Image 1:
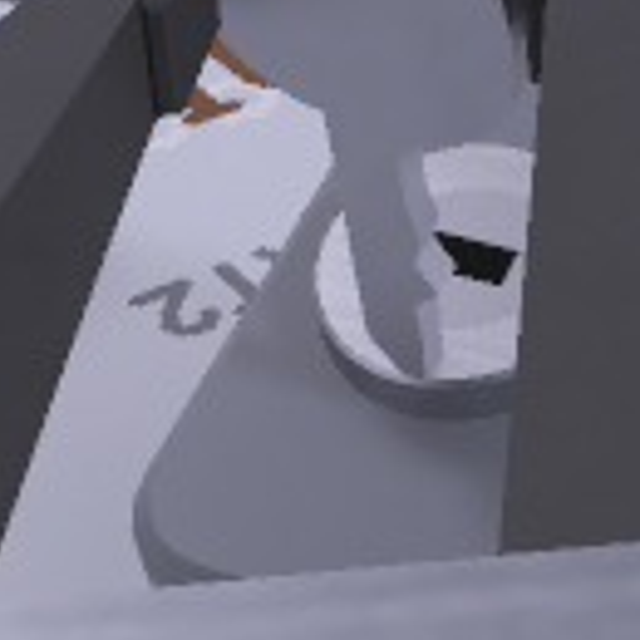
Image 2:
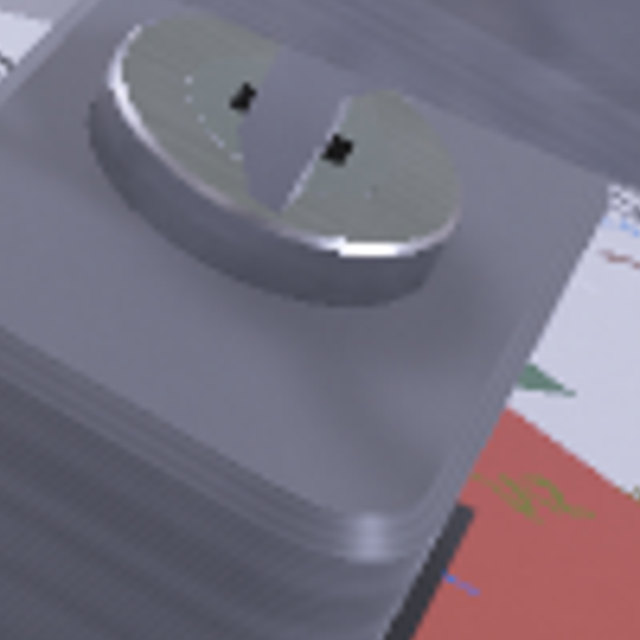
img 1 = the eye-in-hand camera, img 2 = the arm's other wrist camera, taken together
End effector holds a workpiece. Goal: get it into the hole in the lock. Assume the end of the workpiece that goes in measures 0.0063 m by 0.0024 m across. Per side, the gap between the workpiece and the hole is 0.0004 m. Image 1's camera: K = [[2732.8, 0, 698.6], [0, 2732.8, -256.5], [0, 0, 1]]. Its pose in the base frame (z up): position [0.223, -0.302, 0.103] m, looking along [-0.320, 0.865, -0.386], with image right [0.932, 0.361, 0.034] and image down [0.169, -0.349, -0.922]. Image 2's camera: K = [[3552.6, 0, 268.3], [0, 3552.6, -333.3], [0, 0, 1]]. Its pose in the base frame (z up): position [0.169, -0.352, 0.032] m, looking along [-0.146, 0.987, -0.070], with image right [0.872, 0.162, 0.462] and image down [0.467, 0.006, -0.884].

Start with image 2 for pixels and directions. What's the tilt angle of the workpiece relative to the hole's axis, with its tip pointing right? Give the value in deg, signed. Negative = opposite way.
-2
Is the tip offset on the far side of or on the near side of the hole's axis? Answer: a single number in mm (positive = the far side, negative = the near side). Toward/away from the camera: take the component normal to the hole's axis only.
-9.8
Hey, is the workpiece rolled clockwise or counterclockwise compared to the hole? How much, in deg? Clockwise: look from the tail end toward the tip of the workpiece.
4 degrees clockwise
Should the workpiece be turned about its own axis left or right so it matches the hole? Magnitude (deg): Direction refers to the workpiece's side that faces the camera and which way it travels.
4 degrees right
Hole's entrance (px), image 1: (464,257)
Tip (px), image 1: (423,364)
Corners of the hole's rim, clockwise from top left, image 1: (427,228), (520,251), (501,287), (408,263)
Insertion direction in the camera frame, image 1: [0.08, 0.76, 0.64]
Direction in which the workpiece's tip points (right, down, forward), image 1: [0.05, 0.76, 0.64]
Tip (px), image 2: (271,197)
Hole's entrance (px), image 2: (291,125)
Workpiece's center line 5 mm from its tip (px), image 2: (312,123)
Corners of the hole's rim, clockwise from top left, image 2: (245,83), (355,145), (339,168), (227,105)
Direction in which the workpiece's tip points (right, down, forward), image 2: [-0.42, 0.83, 0.37]
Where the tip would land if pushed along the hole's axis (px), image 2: (264,212)
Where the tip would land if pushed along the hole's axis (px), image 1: (425,374)
